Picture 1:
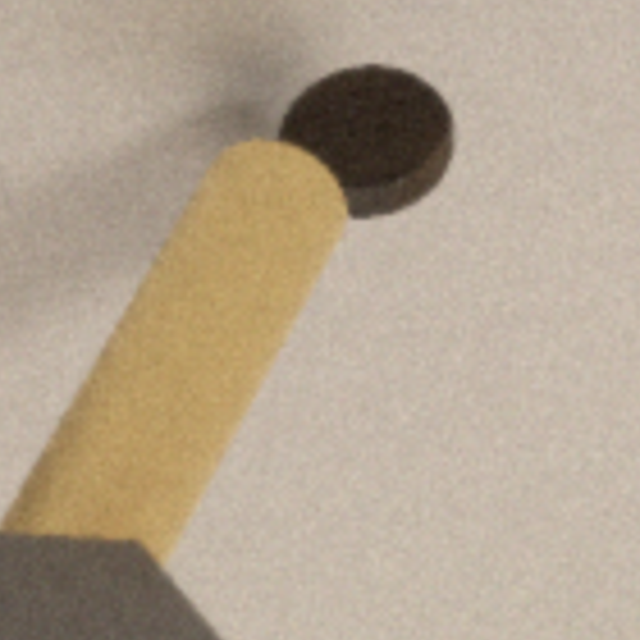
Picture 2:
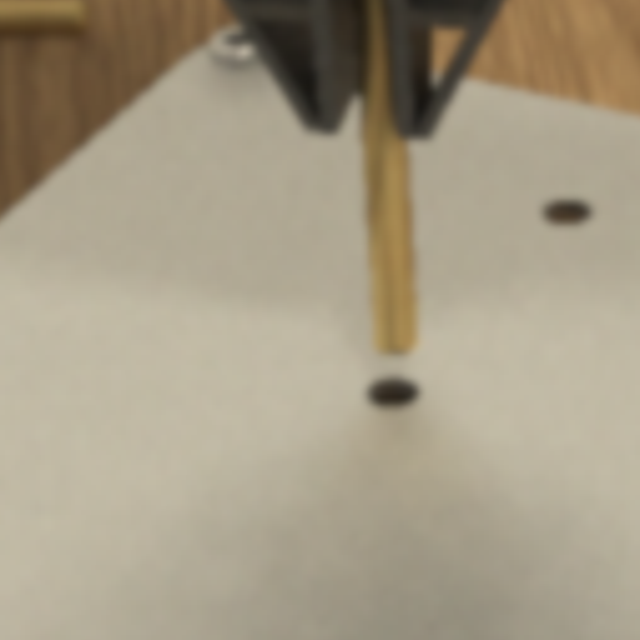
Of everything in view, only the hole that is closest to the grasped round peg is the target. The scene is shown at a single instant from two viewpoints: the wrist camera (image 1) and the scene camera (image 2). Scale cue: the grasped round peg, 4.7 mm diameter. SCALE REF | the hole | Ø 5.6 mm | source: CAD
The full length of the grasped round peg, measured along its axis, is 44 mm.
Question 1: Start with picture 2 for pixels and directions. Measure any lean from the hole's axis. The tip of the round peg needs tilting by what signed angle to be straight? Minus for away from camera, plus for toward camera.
-20°
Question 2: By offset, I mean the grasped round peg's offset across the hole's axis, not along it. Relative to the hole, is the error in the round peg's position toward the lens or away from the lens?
Away from the lens
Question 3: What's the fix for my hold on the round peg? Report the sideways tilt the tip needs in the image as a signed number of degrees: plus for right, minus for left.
-2°
